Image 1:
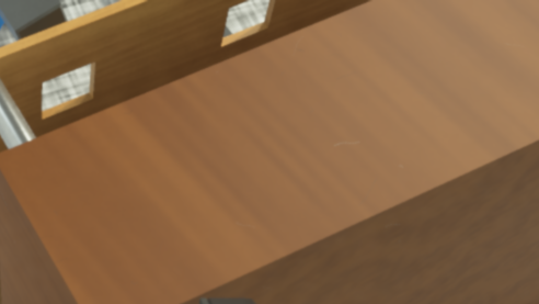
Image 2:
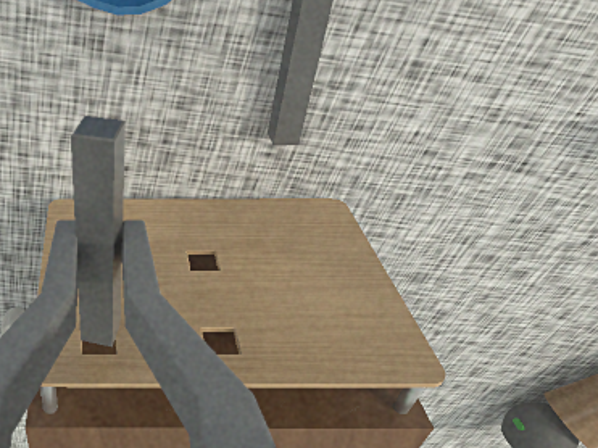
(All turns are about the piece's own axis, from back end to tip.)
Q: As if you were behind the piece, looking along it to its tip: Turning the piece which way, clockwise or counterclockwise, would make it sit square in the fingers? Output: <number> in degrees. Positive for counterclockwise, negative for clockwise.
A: 16
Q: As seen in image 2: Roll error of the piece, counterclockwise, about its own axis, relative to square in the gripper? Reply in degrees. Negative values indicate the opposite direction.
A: -16
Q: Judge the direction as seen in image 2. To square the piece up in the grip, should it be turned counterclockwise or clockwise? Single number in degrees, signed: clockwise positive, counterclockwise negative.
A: -16
